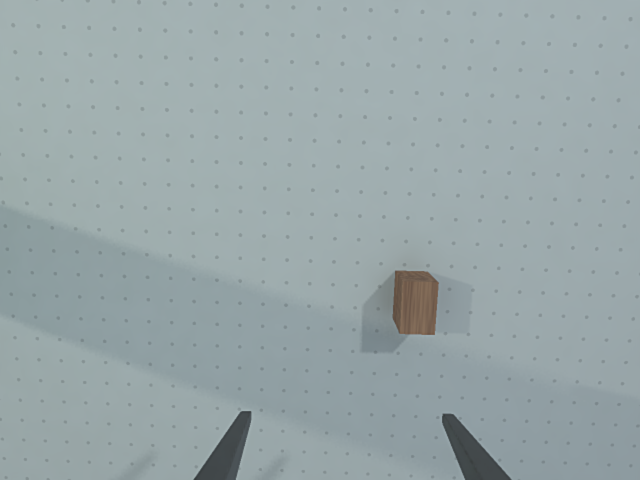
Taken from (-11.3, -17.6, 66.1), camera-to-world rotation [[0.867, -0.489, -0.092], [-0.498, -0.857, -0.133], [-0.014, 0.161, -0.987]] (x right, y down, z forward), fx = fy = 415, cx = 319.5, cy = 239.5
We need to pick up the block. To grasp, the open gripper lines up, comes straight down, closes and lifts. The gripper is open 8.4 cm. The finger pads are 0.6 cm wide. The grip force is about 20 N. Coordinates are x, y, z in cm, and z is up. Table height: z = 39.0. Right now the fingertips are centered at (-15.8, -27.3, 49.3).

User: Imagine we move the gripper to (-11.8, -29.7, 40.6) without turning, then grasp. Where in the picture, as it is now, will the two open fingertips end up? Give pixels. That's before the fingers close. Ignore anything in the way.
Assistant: (346, 339) and (476, 341)

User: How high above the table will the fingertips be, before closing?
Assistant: 1.6 cm

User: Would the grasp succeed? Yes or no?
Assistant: No
